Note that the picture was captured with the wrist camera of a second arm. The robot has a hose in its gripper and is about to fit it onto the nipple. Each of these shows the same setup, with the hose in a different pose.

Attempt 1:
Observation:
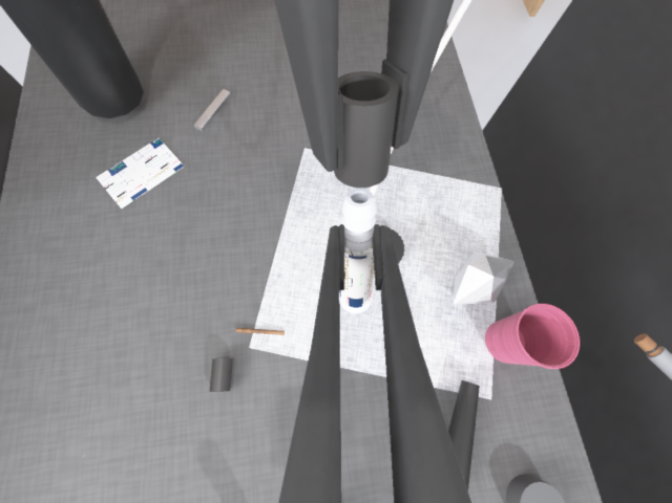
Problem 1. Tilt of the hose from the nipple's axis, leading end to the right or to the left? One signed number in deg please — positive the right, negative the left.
0
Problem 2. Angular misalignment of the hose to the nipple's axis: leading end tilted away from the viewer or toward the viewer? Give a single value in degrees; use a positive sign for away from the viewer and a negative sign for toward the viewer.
0
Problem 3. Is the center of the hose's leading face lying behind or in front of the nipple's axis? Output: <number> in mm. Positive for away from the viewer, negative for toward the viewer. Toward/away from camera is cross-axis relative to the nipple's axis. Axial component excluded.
0

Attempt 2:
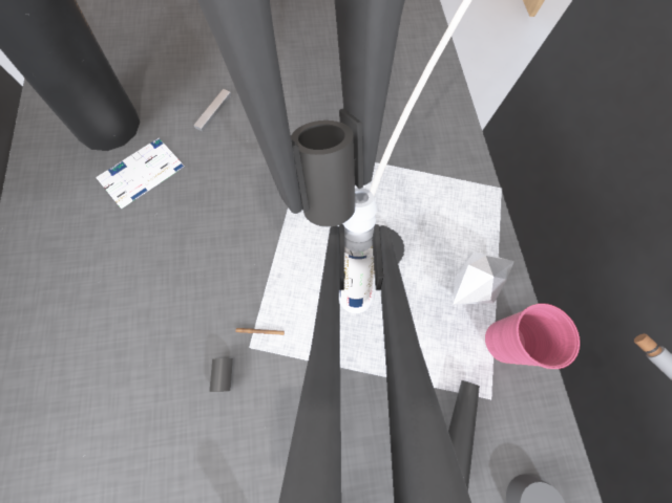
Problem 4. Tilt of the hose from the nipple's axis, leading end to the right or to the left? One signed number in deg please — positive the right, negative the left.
+2
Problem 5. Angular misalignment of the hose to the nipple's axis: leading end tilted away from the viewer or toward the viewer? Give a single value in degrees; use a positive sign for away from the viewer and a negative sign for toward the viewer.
-4
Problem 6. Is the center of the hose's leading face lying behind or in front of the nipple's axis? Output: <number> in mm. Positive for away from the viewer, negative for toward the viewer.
-8

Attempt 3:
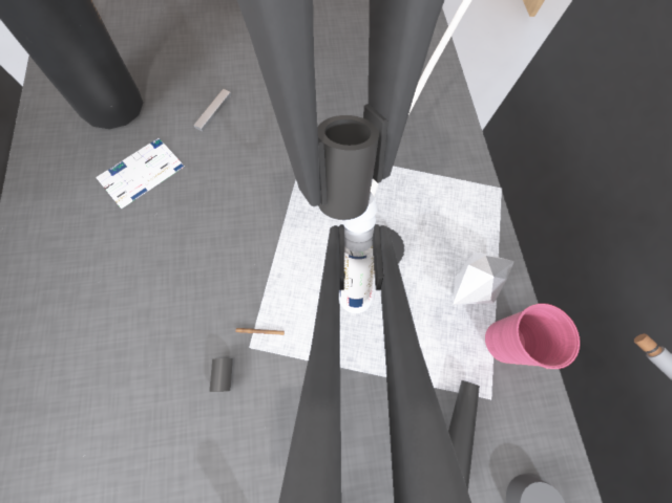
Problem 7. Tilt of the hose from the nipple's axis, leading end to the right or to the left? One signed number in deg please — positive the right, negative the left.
-3
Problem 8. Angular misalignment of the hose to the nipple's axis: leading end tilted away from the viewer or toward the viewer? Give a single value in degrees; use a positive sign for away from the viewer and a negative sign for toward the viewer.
-2
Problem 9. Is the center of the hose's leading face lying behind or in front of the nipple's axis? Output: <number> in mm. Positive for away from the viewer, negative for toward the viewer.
-4

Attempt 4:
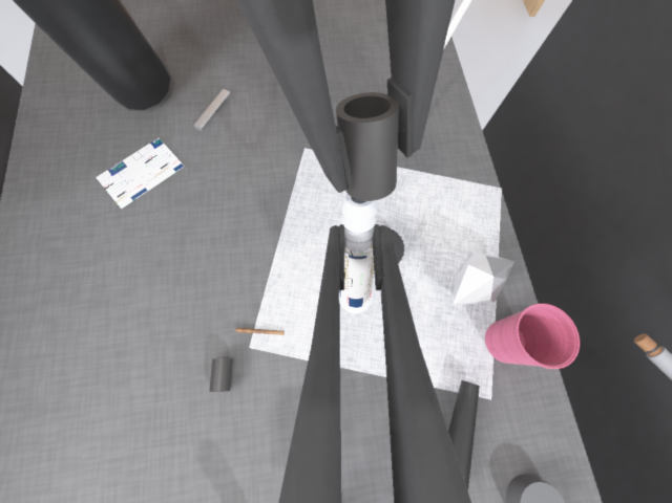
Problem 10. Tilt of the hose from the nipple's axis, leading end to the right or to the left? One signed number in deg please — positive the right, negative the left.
+5
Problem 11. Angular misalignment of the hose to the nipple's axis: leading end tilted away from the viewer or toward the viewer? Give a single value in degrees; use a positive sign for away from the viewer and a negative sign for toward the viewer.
-4
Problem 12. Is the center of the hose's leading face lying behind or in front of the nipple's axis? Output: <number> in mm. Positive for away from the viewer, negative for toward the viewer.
+1

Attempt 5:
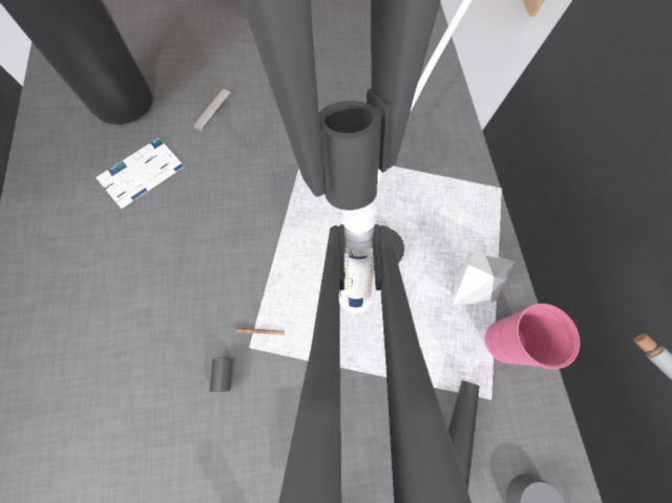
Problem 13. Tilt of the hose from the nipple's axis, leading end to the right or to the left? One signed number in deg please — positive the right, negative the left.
+2
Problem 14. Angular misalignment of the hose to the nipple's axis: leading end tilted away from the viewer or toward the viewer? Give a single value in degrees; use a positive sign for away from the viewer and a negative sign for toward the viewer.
+1
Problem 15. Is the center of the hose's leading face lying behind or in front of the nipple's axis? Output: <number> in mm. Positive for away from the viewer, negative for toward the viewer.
-4

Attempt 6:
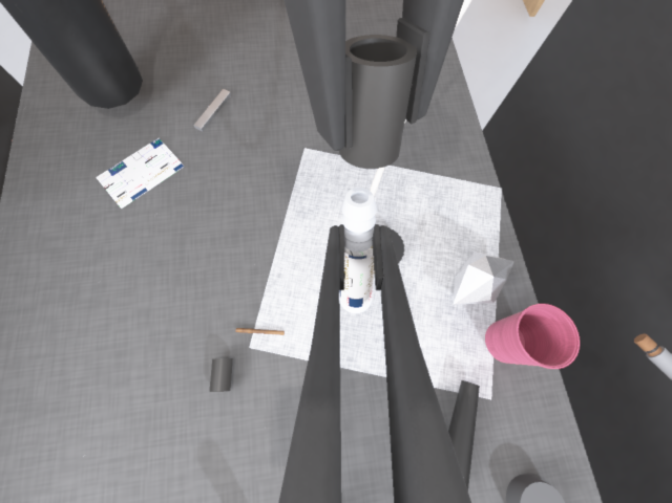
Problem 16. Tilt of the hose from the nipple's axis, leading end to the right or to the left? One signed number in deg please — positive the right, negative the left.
-1
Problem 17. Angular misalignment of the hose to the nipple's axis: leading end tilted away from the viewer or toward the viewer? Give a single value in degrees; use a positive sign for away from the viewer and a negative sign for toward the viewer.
-2
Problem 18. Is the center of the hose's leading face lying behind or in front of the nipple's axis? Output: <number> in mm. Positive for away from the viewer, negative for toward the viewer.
-5

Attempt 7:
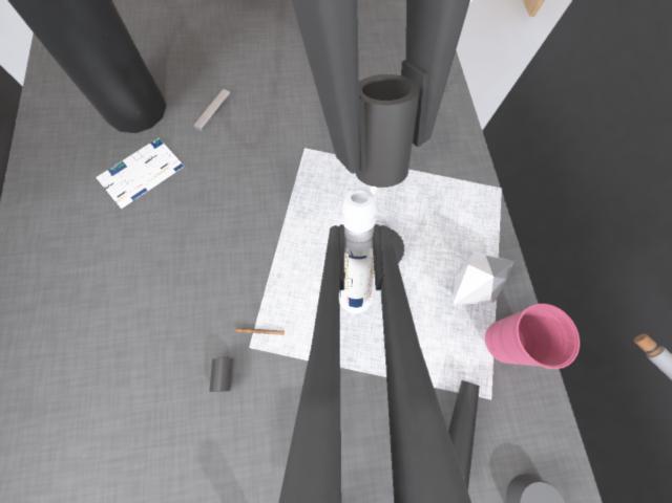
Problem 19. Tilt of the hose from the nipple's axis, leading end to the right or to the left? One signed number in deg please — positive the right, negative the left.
+2
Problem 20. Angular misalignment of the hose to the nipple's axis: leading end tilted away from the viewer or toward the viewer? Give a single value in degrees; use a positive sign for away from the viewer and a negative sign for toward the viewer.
-2
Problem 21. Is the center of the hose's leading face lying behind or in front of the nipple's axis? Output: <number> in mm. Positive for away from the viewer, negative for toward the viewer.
+3

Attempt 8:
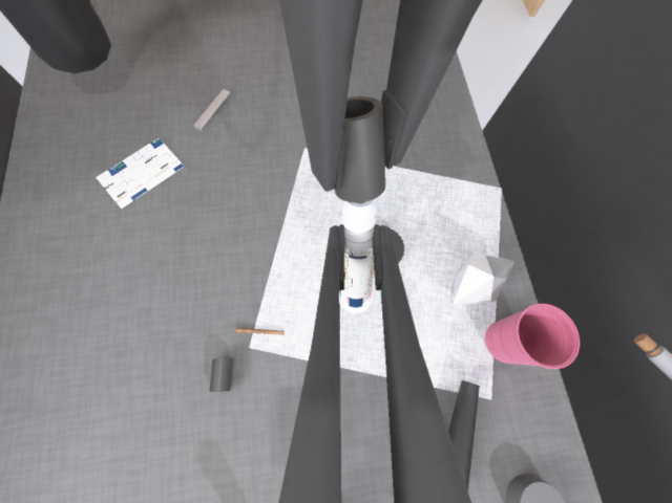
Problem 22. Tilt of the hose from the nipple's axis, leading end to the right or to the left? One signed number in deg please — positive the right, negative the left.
+7
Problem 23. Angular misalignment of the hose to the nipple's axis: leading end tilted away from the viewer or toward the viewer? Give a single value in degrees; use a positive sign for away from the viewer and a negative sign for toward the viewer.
-9
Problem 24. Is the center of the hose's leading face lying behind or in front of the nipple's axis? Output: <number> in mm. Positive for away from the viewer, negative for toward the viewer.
0
